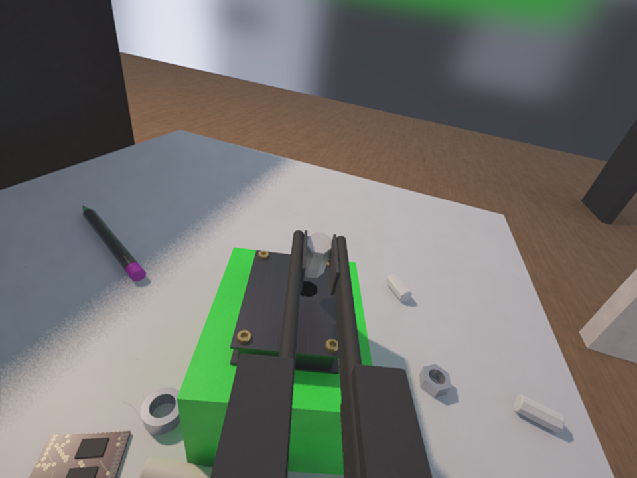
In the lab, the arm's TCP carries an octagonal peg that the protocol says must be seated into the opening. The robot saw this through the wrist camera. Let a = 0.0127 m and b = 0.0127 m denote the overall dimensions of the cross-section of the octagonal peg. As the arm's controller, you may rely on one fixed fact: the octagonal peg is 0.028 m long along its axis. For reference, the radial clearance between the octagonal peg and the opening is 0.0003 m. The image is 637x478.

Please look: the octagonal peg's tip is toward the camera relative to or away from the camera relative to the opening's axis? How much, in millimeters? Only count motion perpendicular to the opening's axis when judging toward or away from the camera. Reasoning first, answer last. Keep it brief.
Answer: Tip at (312, 267), opening at (306, 288)
Gap along the axis ≈ 17.0 mm
Pushed straight in, it lands at (308, 289)
Its miss has a component of 0.9 px toward the camera
Scale that way ≈ 1.17 px/mm
Offset = 0.9 / 1.17 = 0.8 mm
So: Toward, 0.8 mm
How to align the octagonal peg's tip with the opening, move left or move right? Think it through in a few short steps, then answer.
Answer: Tip at (312, 267), opening at (306, 288)
Gap along the axis ≈ 17.0 mm
Pushed straight in, it lands at (308, 289)
Its miss has a component of 1.8 px right
Scale that way ≈ 1.7 px/mm
Offset = 1.8 / 1.7 = 1.1 mm
So: Left
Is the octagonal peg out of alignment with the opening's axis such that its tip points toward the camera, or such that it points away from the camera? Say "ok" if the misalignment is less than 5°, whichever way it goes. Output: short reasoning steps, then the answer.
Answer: If it were straight, the octagonal peg would be seen about 51° from end-on
It's seen about 28° from end-on
Its rear end leans 51 - 28 = 23° toward the camera, so its tip points away from the camera
So: Away
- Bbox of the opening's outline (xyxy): [295, 280, 317, 297]
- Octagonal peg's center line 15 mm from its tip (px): (316, 254)
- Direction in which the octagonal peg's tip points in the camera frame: [-0.14, 0.52, 0.84]
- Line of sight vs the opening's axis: 47°
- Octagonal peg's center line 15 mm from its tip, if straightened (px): (316, 245)
